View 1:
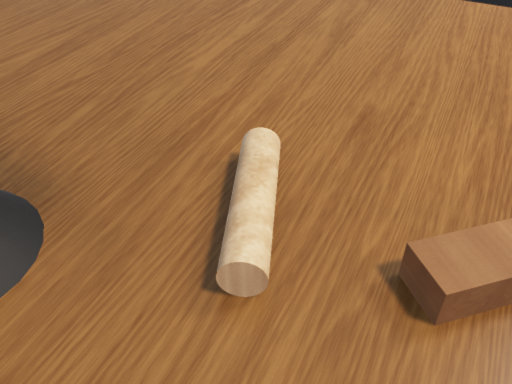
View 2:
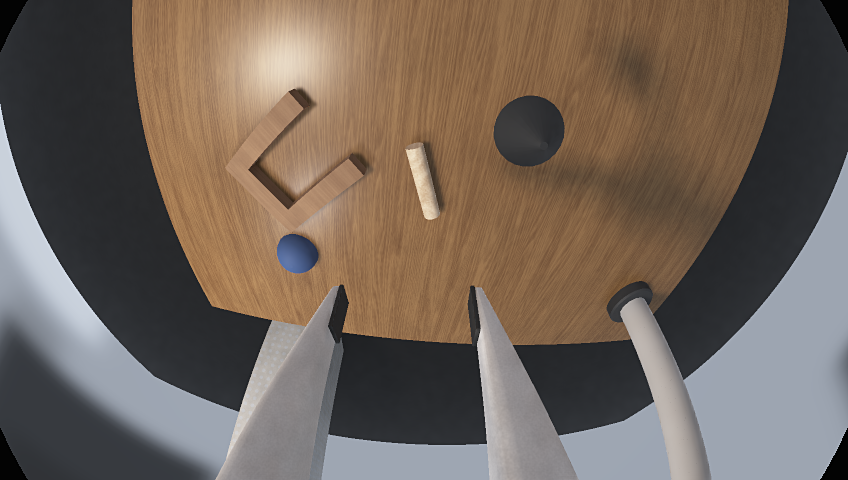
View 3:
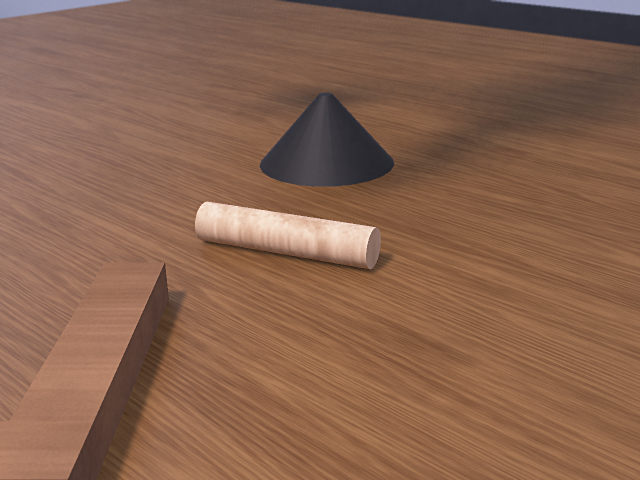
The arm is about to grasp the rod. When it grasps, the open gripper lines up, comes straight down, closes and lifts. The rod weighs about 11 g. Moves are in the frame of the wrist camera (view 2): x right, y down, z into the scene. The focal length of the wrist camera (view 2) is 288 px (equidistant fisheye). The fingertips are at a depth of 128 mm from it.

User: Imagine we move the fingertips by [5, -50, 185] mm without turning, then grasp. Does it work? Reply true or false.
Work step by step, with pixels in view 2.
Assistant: Open fingertips: [396, 216] and [447, 216]
Their height above the table: 3 mm
Way in: clear.
The fingers overlap it by 14 mm from their tips.
They meet a corner or a slope.
That's too steep for friction to hold.
Answer: false

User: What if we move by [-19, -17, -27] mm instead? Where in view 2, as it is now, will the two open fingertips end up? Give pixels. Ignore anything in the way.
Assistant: [281, 260] and [428, 262]

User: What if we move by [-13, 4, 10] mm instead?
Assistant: [327, 297] and [439, 299]
